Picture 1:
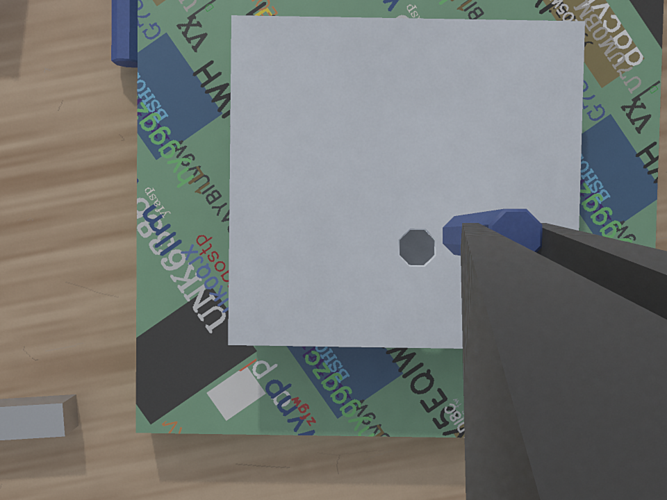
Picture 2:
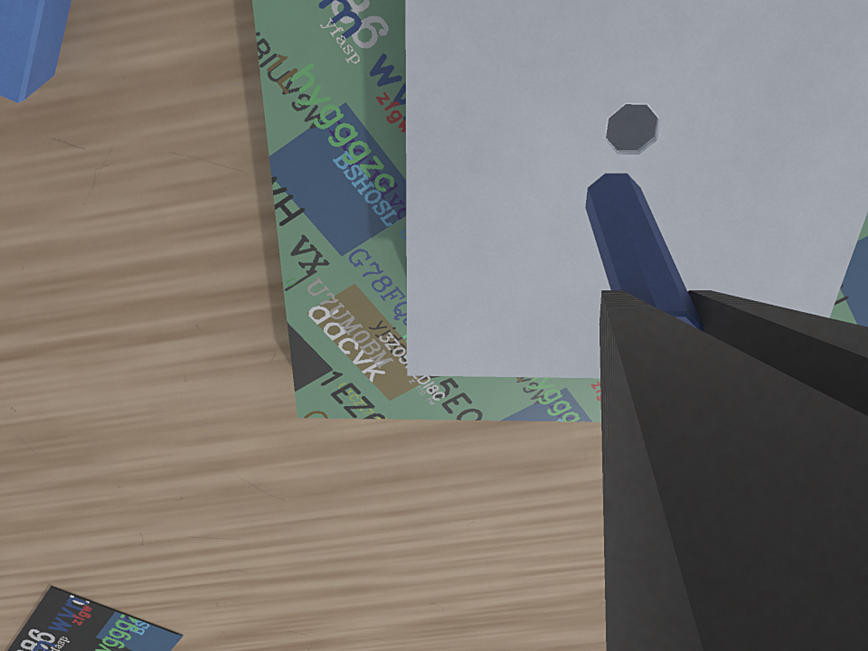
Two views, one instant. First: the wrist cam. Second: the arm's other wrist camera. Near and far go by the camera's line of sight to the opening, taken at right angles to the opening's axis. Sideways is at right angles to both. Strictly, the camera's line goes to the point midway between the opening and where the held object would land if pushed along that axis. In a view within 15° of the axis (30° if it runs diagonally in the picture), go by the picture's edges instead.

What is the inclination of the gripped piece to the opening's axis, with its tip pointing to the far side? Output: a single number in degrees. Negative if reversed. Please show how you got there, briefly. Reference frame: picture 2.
Tip at x=612, y=196
30 mm back along its center line: x=645, y=284
If it were straight, that would be at x=647, y=283
The difference has a component of 0.8 px to the far side
At about 5.39 px/mm, that's 0.8 / 5.39 = 0.1 mm
Its tail end leans asin(0.1 / 30) = 0° that way
=> 0
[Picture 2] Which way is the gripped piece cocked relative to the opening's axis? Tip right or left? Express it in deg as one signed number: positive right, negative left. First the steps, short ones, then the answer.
Tip at x=612, y=196
30 mm back along its center line: x=645, y=284
If it were straight, that would be at x=647, y=283
The difference has a component of 2.2 px left
At about 6.77 px/mm, that's 2.2 / 6.77 = 0.3 mm
Its tail end leans asin(0.3 / 30) = 1° that way, so its tip points right
=> 1
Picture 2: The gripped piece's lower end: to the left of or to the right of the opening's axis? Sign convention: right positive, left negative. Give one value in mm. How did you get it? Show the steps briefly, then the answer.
Tip at x=612, y=196, opening at x=632, y=129
Gap along the axis ≈ 23.1 mm
Pushed straight in, it lands at x=592, y=146
Its miss has a component of 43.8 px left
Scale that way ≈ 5.09 px/mm
Offset = 43.8 / 5.09 = 8.6 mm
=> -8.6
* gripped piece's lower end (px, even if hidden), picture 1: x=461, y=235
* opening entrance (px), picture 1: x=417, y=247
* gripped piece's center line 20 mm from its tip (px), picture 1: x=481, y=235
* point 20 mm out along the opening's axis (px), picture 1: x=428, y=250
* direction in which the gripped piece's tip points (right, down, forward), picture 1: [-0.01, -0.02, 1.00]
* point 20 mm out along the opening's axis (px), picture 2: x=654, y=170
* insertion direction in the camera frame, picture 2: [0.00, -0.57, 0.82]
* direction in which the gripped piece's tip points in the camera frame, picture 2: [0.01, -0.58, 0.81]
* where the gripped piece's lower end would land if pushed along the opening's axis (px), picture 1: x=444, y=234
